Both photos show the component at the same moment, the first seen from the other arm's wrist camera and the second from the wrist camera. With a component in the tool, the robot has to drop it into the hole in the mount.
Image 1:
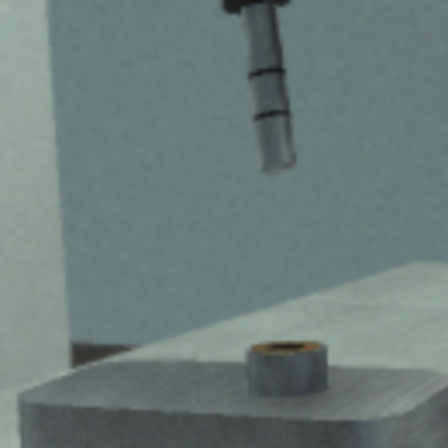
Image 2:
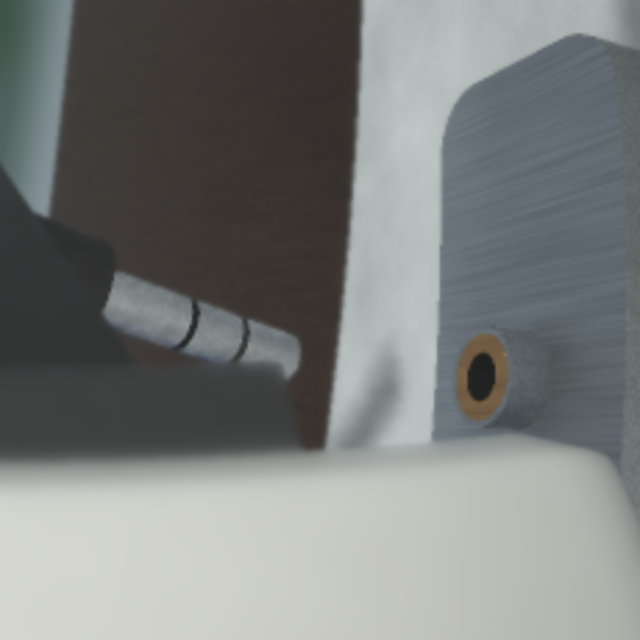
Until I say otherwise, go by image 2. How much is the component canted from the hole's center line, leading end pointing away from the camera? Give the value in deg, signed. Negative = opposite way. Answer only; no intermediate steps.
+11

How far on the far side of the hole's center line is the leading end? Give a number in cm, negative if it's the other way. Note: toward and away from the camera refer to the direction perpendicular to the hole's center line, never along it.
-0.01

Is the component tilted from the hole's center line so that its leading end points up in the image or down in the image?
down

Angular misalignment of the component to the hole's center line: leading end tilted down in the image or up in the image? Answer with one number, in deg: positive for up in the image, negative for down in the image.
-11
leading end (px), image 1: [278, 171]
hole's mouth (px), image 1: [285, 347]
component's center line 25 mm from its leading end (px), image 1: [261, 31]
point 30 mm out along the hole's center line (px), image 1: [278, 176]
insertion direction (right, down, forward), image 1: [0.08, 0.98, 0.16]
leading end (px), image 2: [288, 360]
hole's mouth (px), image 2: [481, 377]
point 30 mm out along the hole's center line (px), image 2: [294, 360]
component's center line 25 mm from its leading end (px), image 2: [123, 303]
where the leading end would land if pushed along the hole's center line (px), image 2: [481, 377]
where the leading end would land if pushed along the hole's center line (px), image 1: [286, 347]
